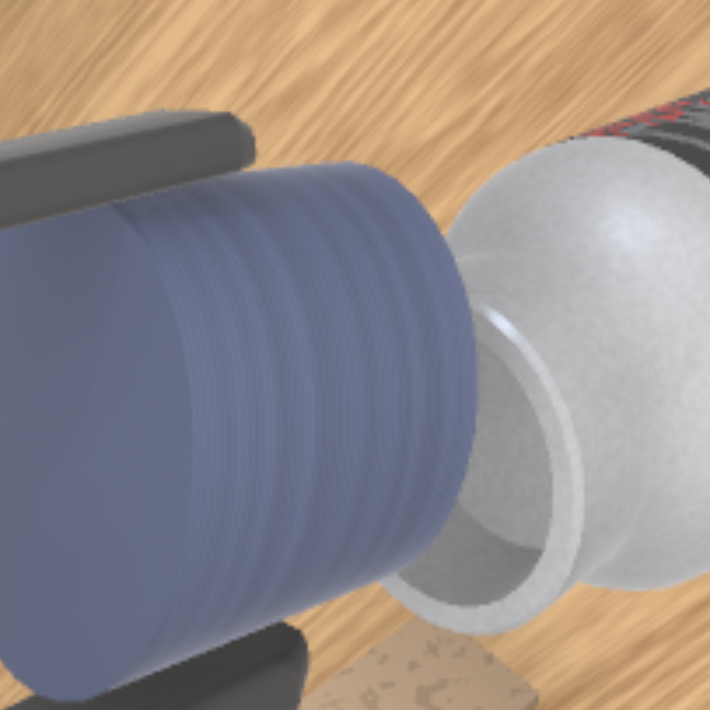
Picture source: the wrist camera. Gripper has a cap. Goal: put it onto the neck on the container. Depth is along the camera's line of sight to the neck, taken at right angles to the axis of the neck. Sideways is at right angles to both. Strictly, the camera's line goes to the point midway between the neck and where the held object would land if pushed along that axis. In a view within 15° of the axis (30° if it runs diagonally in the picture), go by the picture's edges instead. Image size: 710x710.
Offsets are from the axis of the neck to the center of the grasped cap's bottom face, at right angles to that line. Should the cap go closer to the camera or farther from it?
Closer
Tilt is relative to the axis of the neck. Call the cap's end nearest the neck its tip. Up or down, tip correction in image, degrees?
Up 10°
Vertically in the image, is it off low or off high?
High
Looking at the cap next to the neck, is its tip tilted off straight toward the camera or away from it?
Its tip is tilted off toward the camera.
